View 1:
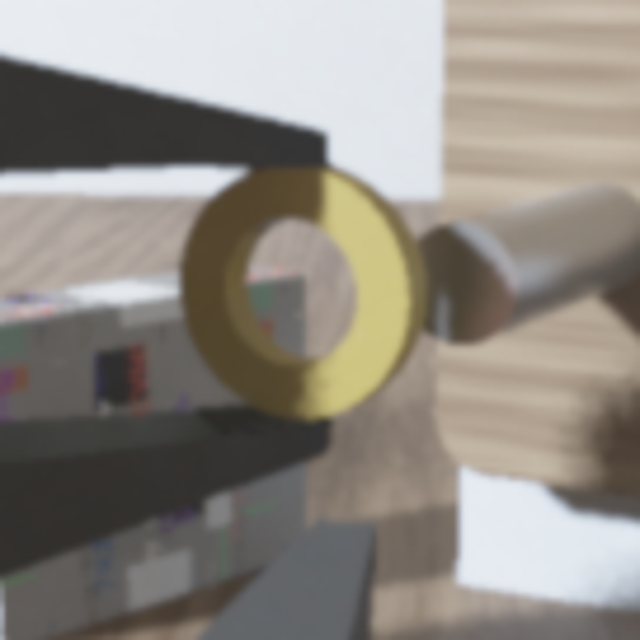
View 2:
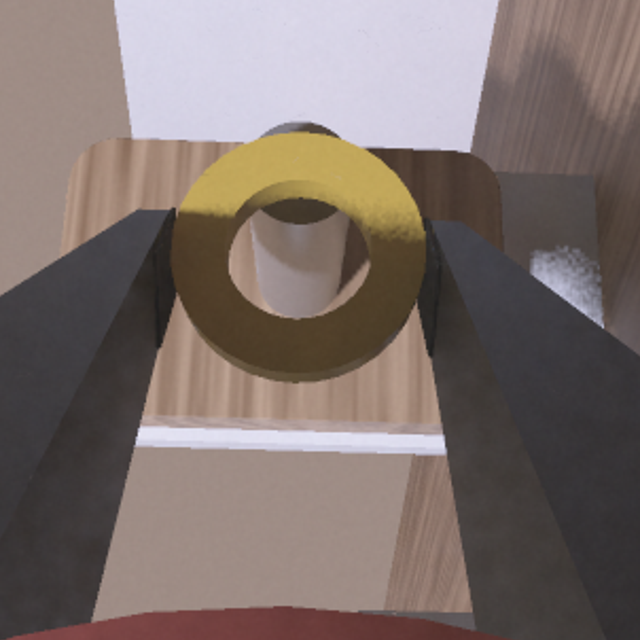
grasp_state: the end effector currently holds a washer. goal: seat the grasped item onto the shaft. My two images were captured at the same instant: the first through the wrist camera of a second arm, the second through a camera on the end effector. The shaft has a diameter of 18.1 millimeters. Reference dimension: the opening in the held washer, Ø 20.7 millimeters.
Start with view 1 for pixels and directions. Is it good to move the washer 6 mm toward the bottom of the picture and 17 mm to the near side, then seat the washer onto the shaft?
Yes. It's already straight, so go ahead.
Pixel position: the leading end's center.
(312, 287)
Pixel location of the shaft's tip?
(458, 285)
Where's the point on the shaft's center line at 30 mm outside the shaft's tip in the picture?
(365, 316)
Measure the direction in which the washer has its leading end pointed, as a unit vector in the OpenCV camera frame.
[0.36, -0.21, 0.91]
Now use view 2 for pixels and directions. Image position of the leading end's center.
(299, 262)
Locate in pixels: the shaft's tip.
(300, 172)
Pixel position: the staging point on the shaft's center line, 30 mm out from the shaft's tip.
(301, 85)
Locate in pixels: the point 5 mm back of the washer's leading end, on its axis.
(298, 251)
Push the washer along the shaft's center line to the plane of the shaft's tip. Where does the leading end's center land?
(299, 281)
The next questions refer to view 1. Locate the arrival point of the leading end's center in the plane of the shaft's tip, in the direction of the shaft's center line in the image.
(344, 278)
